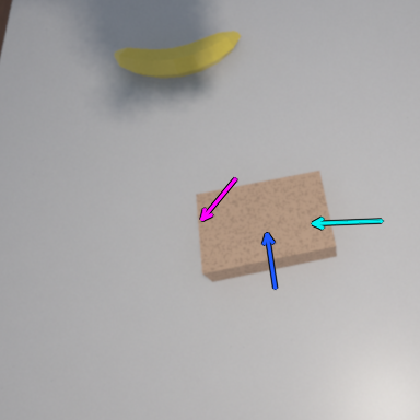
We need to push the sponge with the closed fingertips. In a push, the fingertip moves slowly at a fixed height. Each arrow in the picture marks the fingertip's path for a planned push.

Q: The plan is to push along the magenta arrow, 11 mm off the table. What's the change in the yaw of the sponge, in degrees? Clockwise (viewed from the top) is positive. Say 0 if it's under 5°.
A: -23
